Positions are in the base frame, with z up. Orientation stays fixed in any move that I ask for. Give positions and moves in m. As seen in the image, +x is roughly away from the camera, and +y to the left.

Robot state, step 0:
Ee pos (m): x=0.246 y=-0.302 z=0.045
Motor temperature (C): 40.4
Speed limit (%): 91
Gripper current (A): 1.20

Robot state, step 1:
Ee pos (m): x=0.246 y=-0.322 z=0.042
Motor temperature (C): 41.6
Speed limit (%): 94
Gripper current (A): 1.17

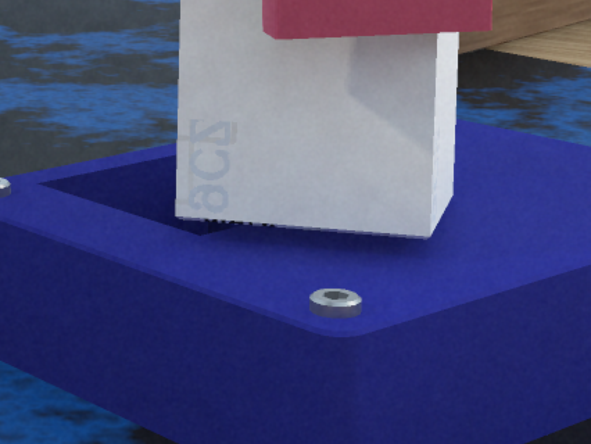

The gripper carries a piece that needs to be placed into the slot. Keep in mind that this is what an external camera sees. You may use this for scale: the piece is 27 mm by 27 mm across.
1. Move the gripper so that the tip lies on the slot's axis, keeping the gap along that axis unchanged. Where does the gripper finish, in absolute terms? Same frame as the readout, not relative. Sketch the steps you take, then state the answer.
Now at x=0.246 y=-0.322 z=0.042
Move by x=0.015 y=0.011 z=0.000
x: 0.246 + 0.015 = 0.261
y: -0.322 + 0.011 = -0.311
z: 0.042 + 0.000 = 0.042
So: x=0.261 y=-0.311 z=0.042
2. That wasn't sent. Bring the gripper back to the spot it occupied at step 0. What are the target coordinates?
x=0.246 y=-0.302 z=0.045
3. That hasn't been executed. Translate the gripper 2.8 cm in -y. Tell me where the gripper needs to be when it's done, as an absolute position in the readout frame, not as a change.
x=0.246 y=-0.350 z=0.042
